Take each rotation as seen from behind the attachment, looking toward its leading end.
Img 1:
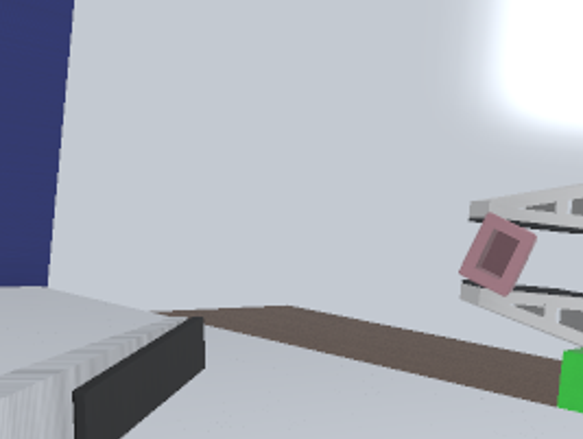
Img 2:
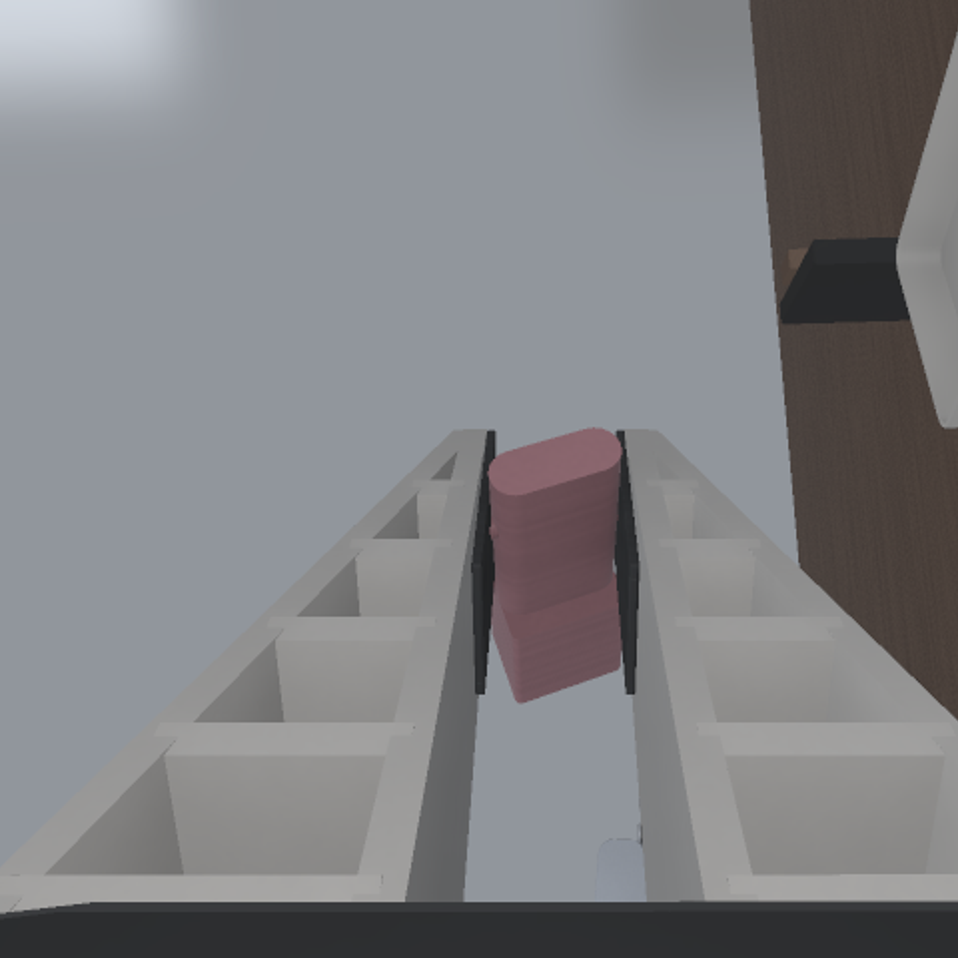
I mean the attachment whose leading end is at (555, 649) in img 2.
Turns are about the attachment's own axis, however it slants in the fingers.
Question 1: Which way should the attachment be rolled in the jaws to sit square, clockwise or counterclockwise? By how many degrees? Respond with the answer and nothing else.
clockwise, 20 degrees
